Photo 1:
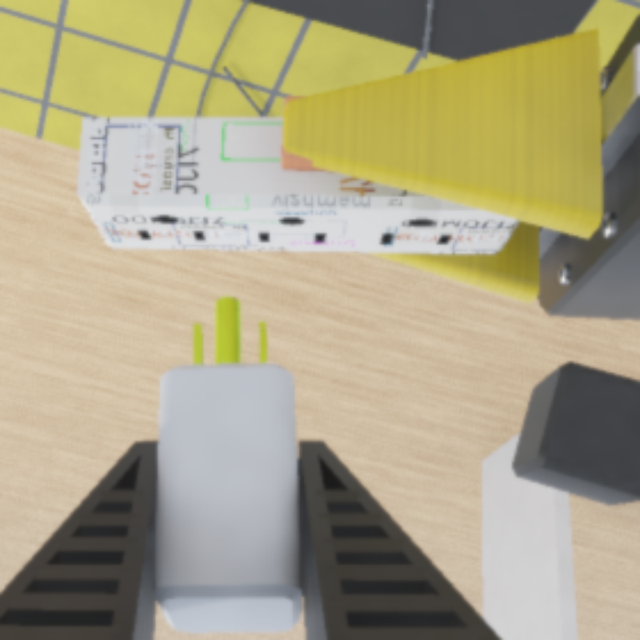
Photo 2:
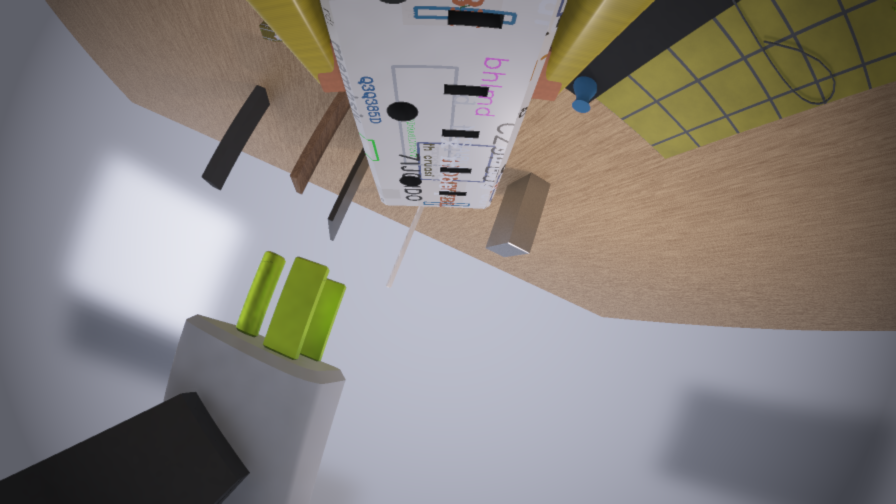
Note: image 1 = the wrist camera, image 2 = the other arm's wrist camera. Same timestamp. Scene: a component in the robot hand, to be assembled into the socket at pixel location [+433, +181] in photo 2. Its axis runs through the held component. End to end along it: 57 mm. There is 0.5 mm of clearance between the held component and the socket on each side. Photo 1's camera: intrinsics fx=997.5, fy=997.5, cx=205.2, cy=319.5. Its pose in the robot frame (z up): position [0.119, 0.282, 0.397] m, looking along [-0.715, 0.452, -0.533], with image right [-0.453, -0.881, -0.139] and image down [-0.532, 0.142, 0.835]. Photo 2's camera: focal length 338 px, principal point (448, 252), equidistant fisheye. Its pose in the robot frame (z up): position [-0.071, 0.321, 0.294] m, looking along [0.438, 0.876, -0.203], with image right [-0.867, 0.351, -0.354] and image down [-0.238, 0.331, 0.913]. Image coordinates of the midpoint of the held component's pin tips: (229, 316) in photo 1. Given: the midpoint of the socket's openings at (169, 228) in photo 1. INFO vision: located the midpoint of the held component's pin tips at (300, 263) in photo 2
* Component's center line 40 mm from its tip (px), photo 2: (239, 455)
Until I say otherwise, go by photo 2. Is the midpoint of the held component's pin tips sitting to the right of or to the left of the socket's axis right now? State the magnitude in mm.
Left, 27.3 mm
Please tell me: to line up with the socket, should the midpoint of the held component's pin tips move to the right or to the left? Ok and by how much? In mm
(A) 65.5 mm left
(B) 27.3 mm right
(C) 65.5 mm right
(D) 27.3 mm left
B
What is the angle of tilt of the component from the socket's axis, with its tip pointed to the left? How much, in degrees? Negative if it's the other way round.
-16
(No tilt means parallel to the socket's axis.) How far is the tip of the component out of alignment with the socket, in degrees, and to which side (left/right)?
16 degrees, right
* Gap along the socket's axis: 26.2 mm
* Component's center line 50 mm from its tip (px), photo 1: (230, 574)
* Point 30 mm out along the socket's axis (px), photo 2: (428, 301)
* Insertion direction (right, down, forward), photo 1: [0.05, -0.97, 0.24]
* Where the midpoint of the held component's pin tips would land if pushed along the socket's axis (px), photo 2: (321, 146)
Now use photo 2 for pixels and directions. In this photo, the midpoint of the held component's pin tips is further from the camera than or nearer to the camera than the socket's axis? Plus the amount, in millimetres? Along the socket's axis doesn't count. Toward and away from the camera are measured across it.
Nearer, 11.1 mm
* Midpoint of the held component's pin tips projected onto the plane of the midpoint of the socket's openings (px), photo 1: (234, 189)
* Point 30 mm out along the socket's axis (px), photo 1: (161, 359)
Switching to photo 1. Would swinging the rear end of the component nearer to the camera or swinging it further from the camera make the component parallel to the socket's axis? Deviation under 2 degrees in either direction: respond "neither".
Further
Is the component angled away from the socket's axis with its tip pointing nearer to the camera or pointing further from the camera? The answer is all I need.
Further
